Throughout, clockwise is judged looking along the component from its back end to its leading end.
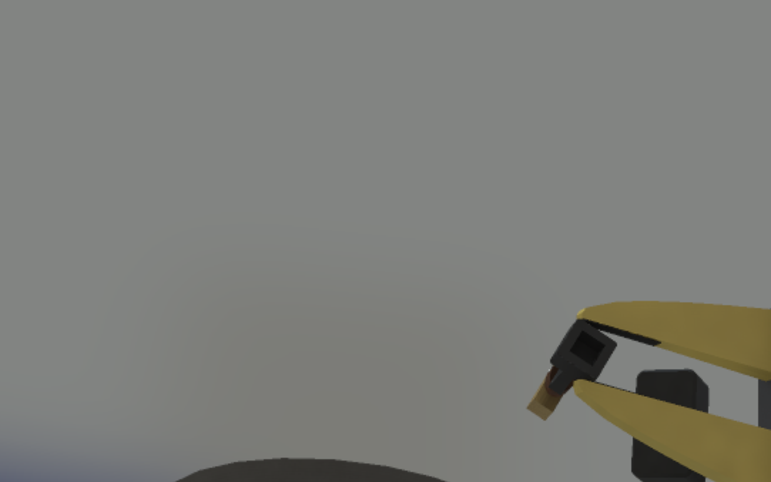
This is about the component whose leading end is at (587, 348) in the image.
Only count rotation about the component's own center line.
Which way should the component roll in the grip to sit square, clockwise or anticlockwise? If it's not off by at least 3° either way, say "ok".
clockwise
